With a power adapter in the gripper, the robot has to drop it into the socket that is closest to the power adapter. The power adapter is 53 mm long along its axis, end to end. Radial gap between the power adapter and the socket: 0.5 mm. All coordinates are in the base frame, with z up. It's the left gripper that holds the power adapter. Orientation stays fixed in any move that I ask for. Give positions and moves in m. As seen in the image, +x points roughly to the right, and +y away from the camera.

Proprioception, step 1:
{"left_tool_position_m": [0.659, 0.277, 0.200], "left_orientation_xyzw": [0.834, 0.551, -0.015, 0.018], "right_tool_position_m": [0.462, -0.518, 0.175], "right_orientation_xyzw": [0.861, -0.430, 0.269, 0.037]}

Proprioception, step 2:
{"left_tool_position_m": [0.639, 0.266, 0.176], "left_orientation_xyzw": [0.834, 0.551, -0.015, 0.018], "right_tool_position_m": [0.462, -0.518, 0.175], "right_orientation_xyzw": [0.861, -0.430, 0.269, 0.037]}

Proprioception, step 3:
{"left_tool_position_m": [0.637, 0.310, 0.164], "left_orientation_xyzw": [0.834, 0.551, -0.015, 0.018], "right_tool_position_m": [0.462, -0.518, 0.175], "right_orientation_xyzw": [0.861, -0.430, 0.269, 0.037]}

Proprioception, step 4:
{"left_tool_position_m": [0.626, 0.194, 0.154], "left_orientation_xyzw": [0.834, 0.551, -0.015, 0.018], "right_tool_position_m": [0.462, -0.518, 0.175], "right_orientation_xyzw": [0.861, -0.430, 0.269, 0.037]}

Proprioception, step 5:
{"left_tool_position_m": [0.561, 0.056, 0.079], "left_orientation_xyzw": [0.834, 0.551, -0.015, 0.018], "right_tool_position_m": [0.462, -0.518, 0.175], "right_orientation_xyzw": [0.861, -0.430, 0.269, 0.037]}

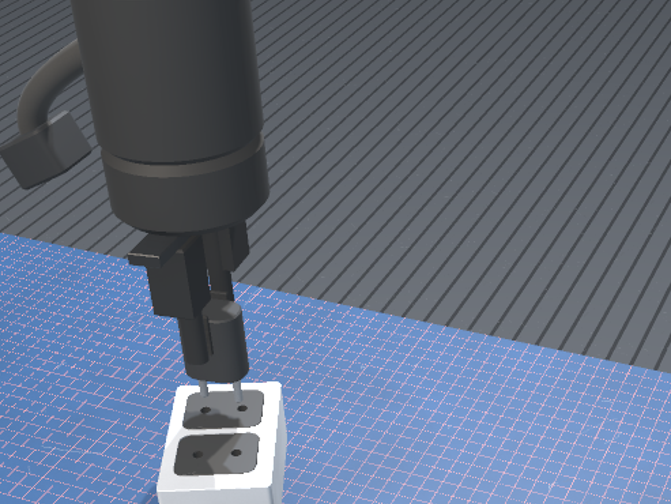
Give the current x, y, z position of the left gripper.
[0.561, 0.056, 0.079]

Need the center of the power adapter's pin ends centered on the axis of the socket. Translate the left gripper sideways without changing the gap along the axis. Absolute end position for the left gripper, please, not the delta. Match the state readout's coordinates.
[0.561, 0.058, 0.079]
